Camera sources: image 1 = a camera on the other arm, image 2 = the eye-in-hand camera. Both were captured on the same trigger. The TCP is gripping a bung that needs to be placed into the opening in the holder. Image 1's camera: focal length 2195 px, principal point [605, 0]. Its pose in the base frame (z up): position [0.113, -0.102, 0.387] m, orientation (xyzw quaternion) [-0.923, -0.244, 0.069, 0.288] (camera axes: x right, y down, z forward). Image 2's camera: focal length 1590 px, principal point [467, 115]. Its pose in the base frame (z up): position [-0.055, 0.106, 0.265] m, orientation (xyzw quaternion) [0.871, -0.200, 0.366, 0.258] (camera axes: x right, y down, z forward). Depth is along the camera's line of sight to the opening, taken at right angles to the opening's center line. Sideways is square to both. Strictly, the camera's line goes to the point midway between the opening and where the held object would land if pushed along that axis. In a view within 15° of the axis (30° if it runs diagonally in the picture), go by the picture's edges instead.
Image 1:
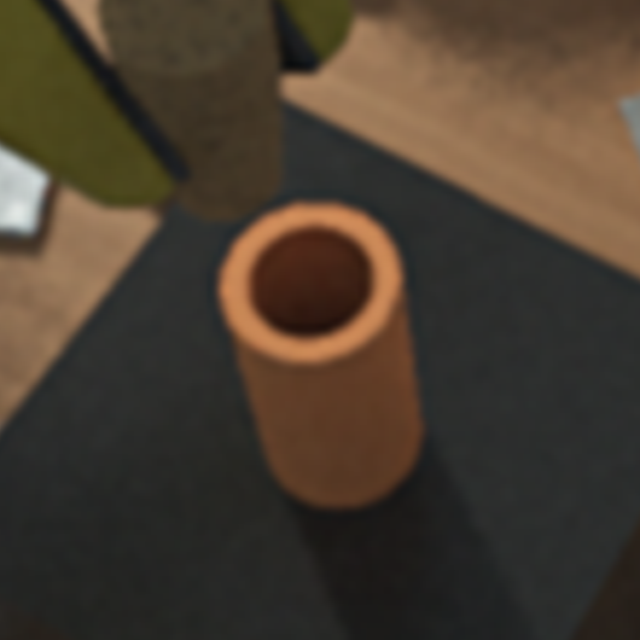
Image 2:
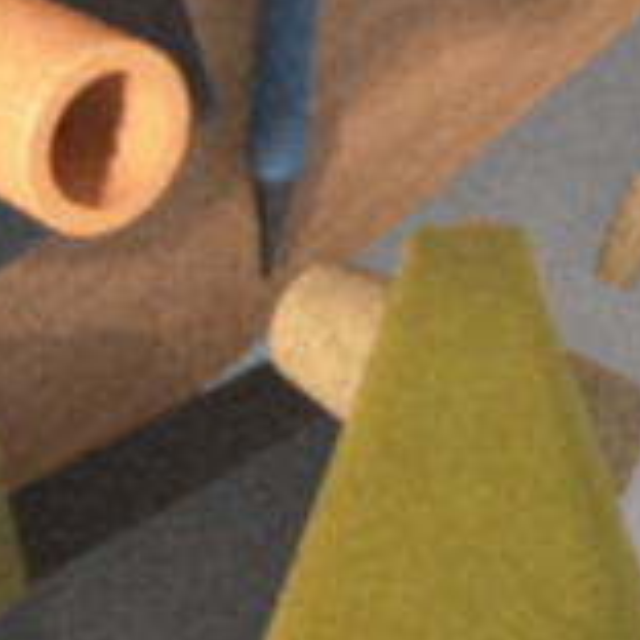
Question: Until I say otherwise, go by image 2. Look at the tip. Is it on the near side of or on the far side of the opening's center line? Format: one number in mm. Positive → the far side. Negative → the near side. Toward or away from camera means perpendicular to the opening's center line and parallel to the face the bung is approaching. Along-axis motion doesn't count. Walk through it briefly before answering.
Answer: Image 2: tip at [317, 318], opening at [110, 140]
Image 1: tip at [226, 172], opening at [311, 281]
Let g be the gap along the axis, d the offset away from image 2's camera, and s the offset downward in image 2
s ≈ 6.4 mm
In image 2 it looks 27.4 mm out along the axis: 0.67 g + 0.74 d - 0.02 s = 27.4
In image 1 it looks 14.8 mm out along the axis: 0.47 g - 0.86 d + 0.18 s = 14.8
Solving: g = 36.6 mm, d = 4.1 mm
Answer: +4.1
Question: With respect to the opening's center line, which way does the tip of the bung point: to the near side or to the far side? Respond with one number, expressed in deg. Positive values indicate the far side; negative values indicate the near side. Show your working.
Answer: If it were straight, the bung would be seen about 52° from end-on
It's seen about 52° from end-on
Its rear end leans 52 - 52 = 0°
Answer: 0
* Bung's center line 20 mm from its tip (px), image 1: [204, 83]
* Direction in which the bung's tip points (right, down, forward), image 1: [-0.02, 0.56, 0.83]
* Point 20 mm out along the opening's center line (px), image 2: [221, 197]
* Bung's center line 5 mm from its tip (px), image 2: [350, 336]
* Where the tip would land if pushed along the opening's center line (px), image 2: [106, 200]
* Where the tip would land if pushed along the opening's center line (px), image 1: [262, 311]
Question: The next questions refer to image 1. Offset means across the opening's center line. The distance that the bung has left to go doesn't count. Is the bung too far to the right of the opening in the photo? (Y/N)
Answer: N
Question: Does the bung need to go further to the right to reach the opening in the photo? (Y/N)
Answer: Y
